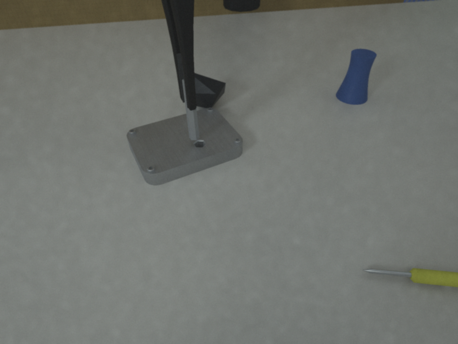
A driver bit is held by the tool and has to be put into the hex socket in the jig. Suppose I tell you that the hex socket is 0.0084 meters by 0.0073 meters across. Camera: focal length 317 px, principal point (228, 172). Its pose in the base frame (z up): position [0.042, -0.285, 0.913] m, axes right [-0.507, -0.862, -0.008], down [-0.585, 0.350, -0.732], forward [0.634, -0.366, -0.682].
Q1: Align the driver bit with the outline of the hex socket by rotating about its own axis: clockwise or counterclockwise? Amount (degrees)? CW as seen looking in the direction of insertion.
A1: Unclear from this view: somewhere between 33 deg clockwise and 5 deg counterclockwise. I'd look again from closer, or from another side.
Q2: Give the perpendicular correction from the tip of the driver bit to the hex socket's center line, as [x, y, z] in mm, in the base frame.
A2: [-3.8, -2.2, 0.0]
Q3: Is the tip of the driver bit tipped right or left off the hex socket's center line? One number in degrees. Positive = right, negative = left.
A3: 1
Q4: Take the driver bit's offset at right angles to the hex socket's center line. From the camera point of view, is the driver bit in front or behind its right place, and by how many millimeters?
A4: Behind, 3 mm
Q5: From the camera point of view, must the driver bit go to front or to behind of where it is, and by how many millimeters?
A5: To front, 3 mm
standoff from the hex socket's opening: 4 mm
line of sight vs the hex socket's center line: 52 deg
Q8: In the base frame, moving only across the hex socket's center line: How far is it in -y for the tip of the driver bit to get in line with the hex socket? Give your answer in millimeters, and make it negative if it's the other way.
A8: 2
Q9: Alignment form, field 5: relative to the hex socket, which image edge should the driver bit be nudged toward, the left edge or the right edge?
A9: Right edge
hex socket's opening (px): (199, 143)
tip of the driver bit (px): (194, 138)
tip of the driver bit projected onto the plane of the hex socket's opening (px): (194, 141)
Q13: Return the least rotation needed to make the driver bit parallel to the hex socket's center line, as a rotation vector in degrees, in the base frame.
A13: [-1, -4, 0]
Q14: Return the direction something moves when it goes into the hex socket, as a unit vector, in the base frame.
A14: [0.00, 0.00, -1.00]
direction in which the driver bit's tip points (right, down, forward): [0.03, 0.77, 0.64]
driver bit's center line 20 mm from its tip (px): (191, 114)
